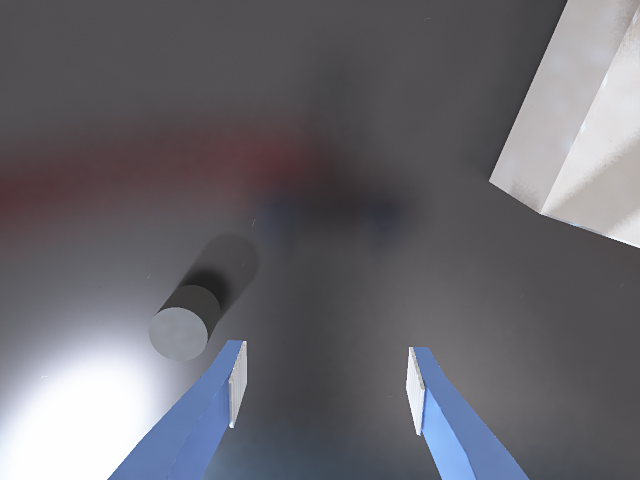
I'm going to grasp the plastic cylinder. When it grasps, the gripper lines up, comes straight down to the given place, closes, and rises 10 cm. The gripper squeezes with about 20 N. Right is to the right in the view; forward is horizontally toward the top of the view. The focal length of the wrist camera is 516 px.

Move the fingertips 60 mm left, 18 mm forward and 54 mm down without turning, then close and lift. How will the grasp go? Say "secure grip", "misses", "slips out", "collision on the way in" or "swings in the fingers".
misses

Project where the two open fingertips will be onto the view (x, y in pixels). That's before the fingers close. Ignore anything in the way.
(119, 250) and (241, 254)

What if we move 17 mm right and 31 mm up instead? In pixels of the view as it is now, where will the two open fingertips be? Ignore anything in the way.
(292, 426) and (491, 434)

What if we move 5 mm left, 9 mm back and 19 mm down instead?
(243, 355) and (385, 361)

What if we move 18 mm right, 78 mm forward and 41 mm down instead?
(308, 98) and (455, 102)

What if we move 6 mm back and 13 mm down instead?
(254, 356) and (401, 362)

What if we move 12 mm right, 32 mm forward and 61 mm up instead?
(249, 380) and (529, 391)

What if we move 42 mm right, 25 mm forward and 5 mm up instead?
(387, 294) and (563, 300)
